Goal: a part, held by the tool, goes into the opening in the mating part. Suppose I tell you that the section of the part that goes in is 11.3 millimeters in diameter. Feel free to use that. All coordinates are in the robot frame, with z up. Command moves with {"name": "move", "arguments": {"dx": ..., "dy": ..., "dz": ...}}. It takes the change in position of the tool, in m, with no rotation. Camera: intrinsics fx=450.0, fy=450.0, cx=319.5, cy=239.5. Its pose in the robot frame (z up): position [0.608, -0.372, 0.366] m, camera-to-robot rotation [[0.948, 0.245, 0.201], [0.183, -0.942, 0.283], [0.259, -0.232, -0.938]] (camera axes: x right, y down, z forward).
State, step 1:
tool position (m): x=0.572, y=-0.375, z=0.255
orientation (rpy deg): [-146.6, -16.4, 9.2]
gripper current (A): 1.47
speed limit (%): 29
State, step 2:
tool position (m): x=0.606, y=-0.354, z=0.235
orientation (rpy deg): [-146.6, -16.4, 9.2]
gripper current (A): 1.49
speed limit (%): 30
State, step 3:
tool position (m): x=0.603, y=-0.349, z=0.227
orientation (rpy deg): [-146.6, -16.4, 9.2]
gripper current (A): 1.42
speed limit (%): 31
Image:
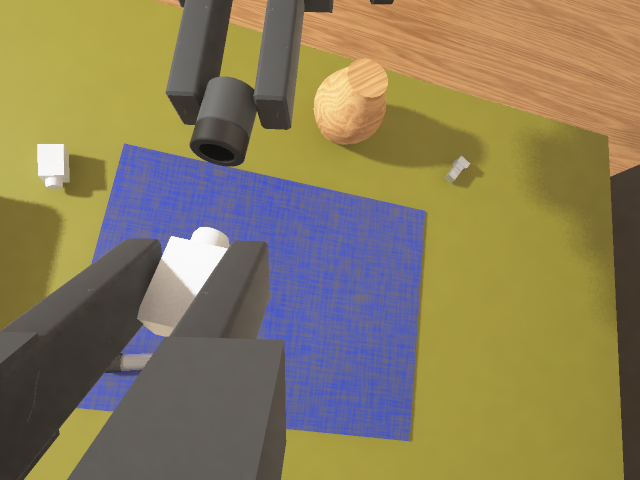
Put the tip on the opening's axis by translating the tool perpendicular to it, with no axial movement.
{"name": "move", "arguments": {"dx": -0.006, "dy": 0.000, "dz": -0.004}}
